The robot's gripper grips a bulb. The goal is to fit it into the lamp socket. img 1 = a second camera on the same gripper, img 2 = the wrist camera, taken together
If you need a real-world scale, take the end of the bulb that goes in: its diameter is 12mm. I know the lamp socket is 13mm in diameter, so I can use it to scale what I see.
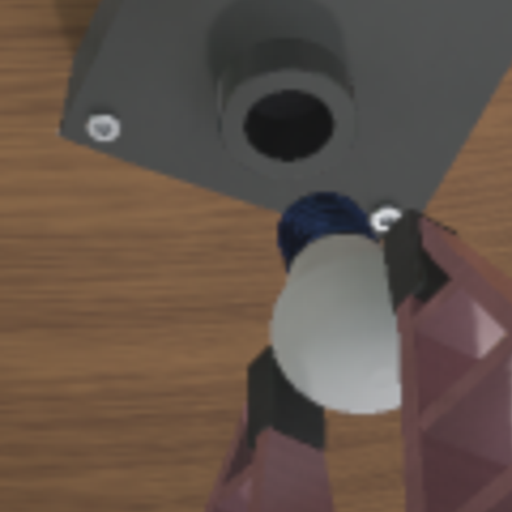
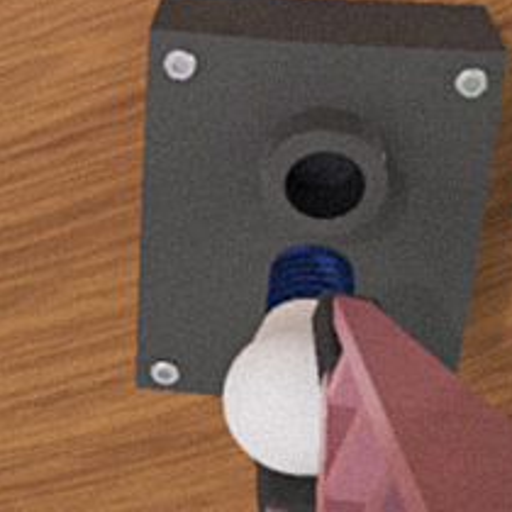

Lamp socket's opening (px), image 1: [289, 126]
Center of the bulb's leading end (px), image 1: [321, 228]
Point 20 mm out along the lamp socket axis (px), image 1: [299, 205]
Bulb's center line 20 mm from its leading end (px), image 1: [353, 308]
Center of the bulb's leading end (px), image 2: [312, 272]
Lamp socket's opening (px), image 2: [324, 186]
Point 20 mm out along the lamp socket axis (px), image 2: [328, 249]
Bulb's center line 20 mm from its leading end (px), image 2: [307, 373]
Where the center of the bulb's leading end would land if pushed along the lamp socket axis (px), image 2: [310, 189]
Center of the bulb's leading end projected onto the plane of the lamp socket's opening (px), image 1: [305, 126]

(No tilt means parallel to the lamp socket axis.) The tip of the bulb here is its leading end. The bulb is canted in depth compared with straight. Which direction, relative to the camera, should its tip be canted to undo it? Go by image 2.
Away from the camera

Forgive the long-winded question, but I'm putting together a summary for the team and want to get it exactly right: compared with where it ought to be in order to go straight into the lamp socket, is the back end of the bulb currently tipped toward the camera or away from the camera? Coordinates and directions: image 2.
Away

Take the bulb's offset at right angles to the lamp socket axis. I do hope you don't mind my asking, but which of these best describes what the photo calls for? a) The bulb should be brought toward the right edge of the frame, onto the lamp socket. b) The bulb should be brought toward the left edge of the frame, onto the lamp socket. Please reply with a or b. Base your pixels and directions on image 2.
a

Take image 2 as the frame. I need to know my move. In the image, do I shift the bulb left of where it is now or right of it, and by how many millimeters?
Right of it, 2.3 mm

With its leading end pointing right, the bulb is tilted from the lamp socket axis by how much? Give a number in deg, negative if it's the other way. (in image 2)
2.7

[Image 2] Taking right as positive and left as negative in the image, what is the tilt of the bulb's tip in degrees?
2.7°

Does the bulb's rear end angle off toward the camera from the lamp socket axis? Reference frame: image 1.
Yes

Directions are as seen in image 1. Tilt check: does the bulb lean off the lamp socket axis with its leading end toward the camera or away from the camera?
Away
